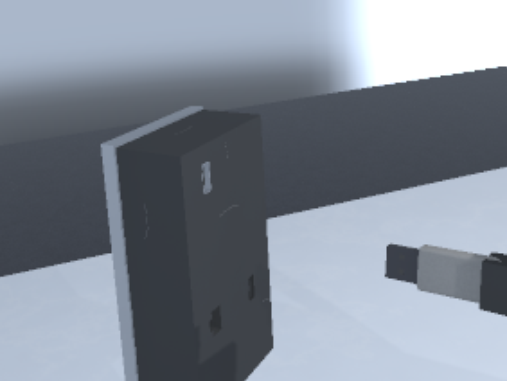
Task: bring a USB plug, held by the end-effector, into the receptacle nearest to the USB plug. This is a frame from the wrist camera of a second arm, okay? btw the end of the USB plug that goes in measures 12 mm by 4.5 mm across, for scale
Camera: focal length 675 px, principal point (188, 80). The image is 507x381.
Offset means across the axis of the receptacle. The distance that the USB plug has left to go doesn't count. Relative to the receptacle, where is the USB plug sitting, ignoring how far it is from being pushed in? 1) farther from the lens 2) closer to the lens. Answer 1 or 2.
1

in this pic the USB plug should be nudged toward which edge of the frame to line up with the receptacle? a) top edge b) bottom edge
a
